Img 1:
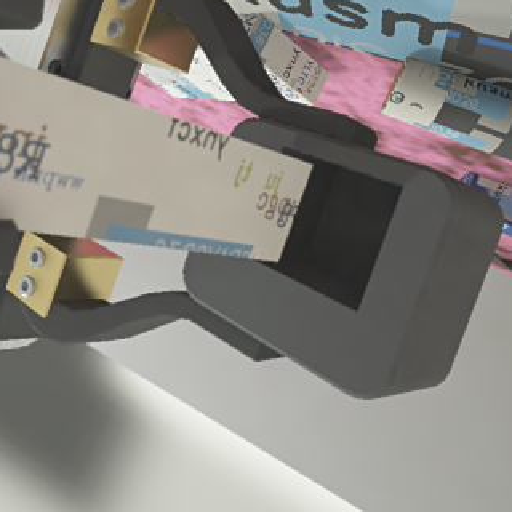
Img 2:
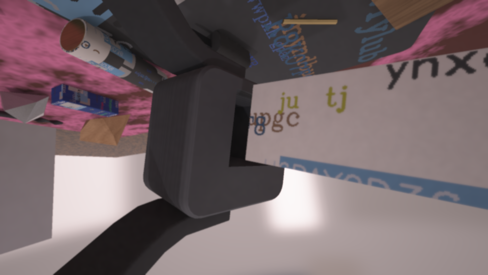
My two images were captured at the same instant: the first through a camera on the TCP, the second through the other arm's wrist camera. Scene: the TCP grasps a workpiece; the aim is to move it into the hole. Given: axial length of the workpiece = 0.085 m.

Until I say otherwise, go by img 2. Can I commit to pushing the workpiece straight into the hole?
No. Shift the workpiece 7.5 mm to the far side. Then slide it straight in.
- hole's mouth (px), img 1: (317, 222)
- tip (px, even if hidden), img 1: (253, 195)
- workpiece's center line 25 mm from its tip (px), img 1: (167, 174)
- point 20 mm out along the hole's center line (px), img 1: (259, 210)
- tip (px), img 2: (270, 126)
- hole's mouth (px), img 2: (258, 131)
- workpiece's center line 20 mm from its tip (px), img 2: (353, 130)
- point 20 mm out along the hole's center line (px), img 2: (317, 135)
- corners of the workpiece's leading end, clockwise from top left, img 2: (253, 88), (289, 102), (283, 157), (245, 157)
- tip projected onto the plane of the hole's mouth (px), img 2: (242, 125)
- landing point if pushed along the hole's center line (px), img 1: (281, 202)
